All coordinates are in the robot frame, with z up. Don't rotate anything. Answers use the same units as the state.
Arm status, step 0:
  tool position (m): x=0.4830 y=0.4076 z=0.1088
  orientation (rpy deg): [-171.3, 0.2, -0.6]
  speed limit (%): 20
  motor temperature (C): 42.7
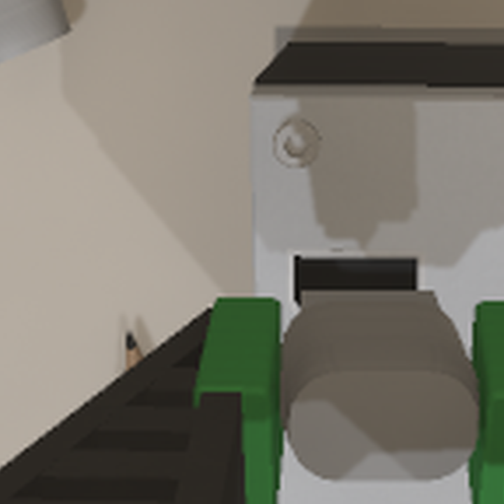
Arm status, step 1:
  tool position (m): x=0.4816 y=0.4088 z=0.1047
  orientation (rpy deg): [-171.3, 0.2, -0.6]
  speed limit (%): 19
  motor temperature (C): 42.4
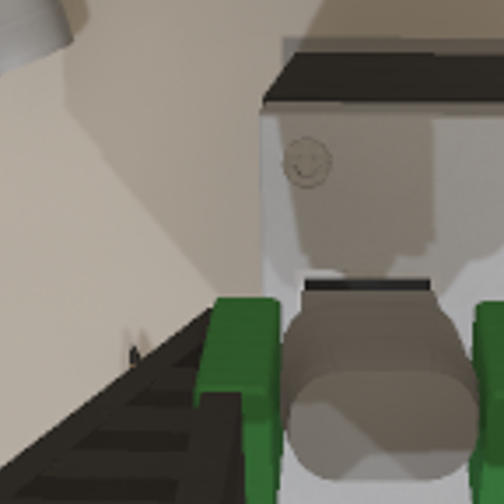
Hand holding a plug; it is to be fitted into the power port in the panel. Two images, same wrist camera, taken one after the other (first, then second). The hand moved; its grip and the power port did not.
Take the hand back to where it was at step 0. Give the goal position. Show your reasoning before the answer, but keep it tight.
Now at x=0.4816 y=0.4088 z=0.1047
Move by x=0.0014 y=-0.0012 z=0.0041
x: 0.4816 + 0.0014 = 0.4830
y: 0.4088 - 0.0012 = 0.4076
z: 0.1047 + 0.0041 = 0.1088
Answer: x=0.4830 y=0.4076 z=0.1088
